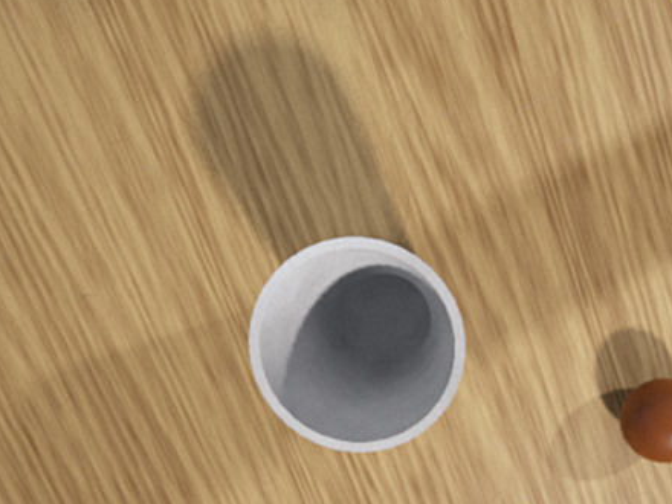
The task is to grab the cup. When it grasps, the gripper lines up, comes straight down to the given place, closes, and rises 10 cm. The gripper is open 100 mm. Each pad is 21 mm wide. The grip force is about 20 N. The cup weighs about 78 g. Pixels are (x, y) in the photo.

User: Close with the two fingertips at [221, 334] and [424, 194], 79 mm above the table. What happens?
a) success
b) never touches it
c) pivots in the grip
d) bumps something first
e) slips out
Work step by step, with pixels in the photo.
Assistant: Way in: clear.
The fingers overlap it by 35 mm from their tips.
They meet a corner or a slope.
That's too steep for friction to hold.
Answer: e
